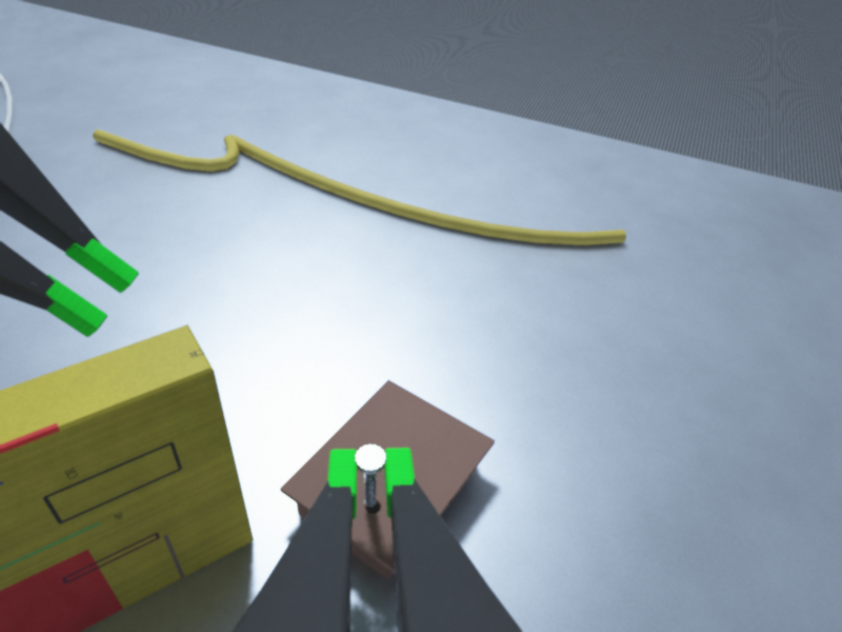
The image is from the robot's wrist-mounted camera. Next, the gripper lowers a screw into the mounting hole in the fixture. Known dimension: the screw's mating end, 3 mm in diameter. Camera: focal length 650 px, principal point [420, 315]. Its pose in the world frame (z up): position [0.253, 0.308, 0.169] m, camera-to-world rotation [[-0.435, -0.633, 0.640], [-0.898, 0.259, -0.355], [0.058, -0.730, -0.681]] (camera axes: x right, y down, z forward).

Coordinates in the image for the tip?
[370, 502]
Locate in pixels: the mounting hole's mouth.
[373, 506]
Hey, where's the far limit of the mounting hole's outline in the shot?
[373, 499]
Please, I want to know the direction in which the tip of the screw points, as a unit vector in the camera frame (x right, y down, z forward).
[-0.06, 0.73, 0.68]
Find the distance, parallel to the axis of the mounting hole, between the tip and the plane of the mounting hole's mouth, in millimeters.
2.7 mm
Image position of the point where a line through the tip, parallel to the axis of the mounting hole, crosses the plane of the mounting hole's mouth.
[370, 507]
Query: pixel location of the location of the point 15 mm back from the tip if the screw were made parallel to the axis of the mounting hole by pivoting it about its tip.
[370, 469]
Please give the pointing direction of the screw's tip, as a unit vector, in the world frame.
[0.00, 0.00, -1.00]
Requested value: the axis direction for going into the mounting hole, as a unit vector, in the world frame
[0.00, 0.00, -1.00]
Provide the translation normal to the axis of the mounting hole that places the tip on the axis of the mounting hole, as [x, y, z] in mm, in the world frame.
[-0.1, -0.8, 0.0]
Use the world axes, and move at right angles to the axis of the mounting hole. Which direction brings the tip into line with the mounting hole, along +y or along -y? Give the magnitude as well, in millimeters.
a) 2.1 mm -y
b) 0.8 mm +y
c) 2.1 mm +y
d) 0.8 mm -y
d
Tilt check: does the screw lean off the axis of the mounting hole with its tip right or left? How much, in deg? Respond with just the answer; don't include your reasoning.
0.0°
